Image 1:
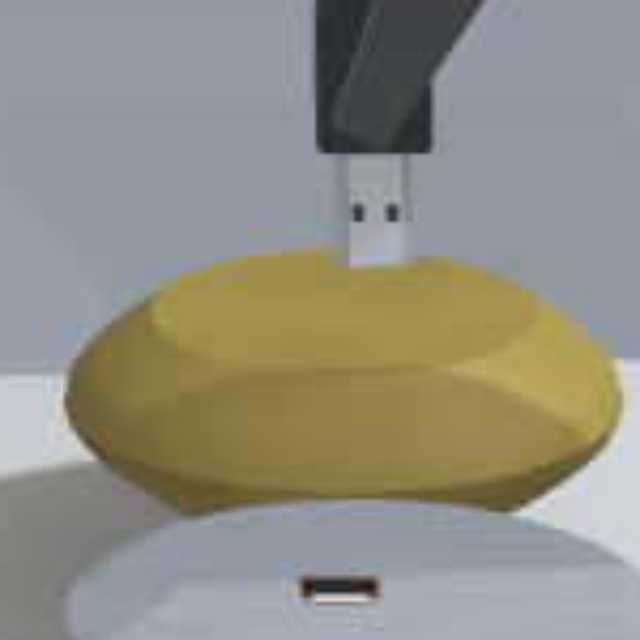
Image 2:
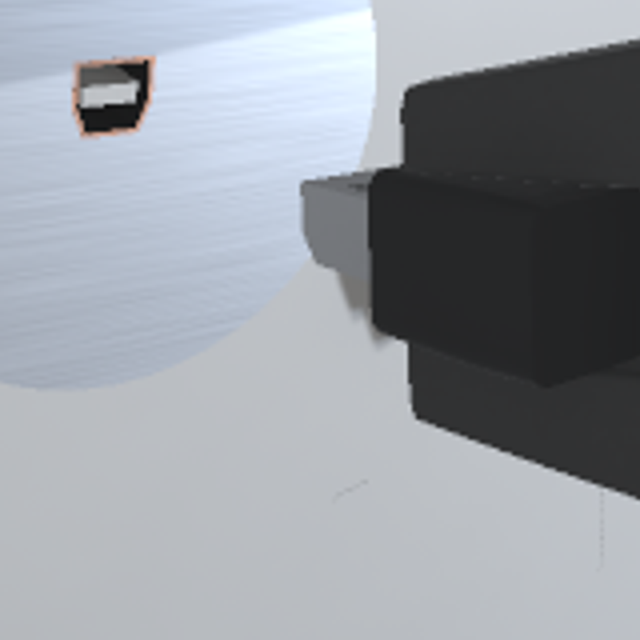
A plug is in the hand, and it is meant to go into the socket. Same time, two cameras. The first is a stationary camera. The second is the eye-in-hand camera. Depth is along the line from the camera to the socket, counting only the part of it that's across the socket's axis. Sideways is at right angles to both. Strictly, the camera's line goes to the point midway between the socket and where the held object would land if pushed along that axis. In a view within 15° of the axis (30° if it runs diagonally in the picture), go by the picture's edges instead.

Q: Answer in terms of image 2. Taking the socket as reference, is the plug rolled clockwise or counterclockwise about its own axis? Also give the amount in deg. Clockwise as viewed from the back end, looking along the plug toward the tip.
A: 0.0°
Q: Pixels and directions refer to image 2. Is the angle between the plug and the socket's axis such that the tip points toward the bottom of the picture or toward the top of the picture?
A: down
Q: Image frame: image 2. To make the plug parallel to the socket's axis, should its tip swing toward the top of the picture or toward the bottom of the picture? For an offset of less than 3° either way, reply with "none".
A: up
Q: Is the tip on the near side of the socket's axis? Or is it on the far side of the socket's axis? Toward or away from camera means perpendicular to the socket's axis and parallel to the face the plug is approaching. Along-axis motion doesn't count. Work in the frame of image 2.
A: far side
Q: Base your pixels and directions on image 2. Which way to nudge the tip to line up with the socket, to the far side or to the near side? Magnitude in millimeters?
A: near side, 1 mm
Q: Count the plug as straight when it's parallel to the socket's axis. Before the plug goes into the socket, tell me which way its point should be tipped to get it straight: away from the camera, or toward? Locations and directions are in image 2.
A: Toward
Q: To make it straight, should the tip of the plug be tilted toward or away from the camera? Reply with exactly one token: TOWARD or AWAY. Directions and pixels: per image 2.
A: TOWARD
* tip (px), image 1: (375, 265)
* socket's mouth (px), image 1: (340, 591)
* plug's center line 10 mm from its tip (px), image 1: (374, 170)
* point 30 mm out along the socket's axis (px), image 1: (341, 328)
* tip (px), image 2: (340, 216)
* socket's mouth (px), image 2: (112, 97)
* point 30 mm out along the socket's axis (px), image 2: (264, 218)
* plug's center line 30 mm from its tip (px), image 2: (590, 284)
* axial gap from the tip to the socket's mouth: 36 mm
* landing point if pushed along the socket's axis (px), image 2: (144, 73)
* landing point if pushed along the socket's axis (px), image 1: (372, 583)
